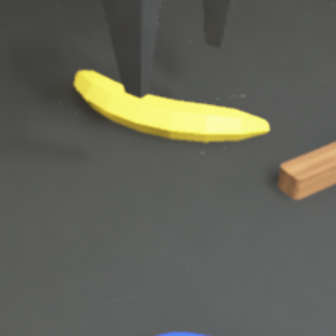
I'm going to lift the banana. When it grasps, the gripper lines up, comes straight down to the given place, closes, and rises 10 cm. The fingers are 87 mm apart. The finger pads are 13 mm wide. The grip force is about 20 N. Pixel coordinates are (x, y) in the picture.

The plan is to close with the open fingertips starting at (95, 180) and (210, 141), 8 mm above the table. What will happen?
A finger hits the banana on the way in.
